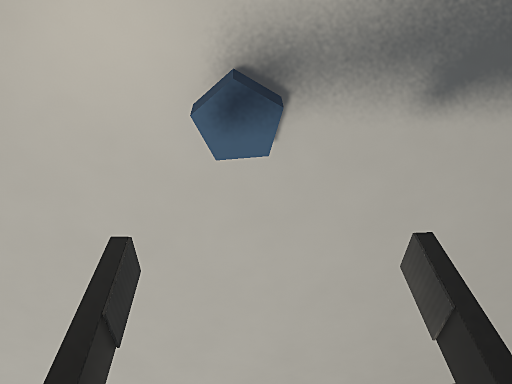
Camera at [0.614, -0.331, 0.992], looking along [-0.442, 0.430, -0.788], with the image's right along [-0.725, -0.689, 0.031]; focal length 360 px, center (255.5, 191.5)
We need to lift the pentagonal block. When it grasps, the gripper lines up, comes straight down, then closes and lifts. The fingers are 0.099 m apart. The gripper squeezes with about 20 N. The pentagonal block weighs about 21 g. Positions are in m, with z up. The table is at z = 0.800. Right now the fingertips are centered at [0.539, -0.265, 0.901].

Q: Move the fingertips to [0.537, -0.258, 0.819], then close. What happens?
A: The fingers miss it, and close on air.

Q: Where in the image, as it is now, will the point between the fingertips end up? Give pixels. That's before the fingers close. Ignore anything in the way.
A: [256, 151]

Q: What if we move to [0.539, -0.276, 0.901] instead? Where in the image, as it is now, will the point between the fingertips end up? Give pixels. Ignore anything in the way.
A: [294, 236]
